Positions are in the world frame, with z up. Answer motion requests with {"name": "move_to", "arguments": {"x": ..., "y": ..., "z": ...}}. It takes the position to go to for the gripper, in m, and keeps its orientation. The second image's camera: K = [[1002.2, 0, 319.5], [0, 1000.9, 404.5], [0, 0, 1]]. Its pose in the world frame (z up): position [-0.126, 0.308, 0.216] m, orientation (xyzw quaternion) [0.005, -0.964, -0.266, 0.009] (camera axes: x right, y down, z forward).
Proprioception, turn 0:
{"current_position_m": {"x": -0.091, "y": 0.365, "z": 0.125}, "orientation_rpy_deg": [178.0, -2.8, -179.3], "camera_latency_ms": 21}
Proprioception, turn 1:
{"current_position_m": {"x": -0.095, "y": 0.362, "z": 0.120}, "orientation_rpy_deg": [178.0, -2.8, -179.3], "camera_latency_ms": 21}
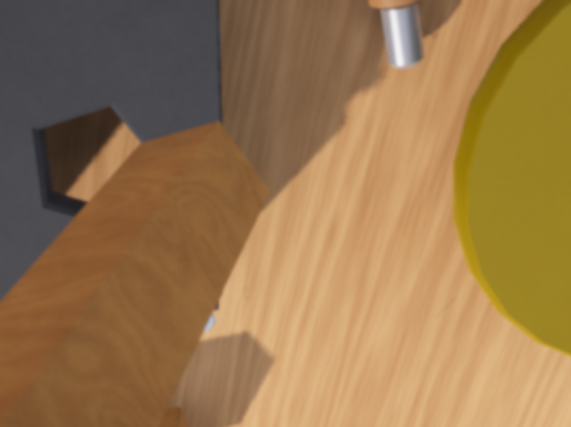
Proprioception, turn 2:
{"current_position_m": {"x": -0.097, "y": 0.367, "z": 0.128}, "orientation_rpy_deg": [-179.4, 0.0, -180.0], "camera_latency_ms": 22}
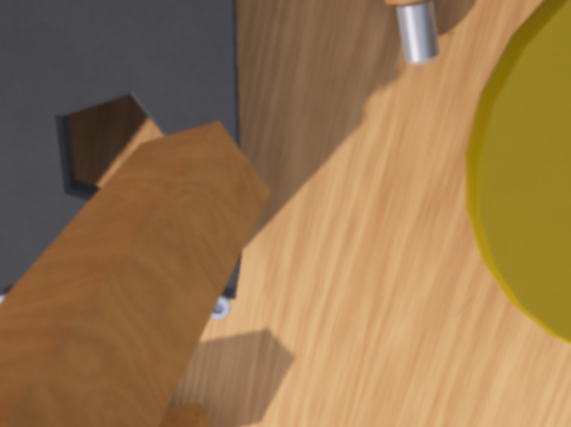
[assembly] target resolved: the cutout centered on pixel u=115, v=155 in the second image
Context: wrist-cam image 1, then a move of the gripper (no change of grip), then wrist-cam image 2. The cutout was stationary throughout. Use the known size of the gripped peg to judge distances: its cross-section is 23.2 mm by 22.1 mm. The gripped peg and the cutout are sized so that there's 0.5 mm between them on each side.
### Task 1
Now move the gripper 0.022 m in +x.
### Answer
{"name": "move_to", "arguments": {"x": -0.075, "y": 0.367, "z": 0.128}}

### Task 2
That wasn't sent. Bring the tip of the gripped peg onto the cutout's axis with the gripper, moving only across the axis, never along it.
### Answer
{"name": "move_to", "arguments": {"x": -0.076, "y": 0.373, "z": 0.128}}

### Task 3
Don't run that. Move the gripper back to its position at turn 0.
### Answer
{"name": "move_to", "arguments": {"x": -0.091, "y": 0.365, "z": 0.125}}
